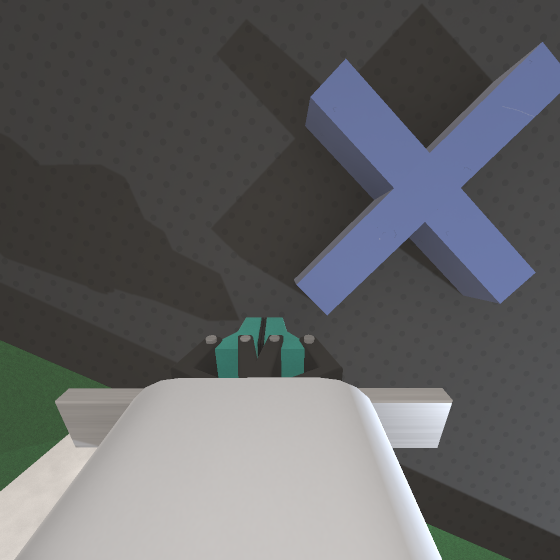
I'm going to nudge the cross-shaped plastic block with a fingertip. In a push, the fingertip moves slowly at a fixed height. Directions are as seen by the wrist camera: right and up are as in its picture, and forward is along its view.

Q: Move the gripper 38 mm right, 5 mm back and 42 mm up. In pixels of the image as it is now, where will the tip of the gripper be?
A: (335, 260)

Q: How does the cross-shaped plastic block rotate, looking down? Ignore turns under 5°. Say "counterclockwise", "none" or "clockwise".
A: none
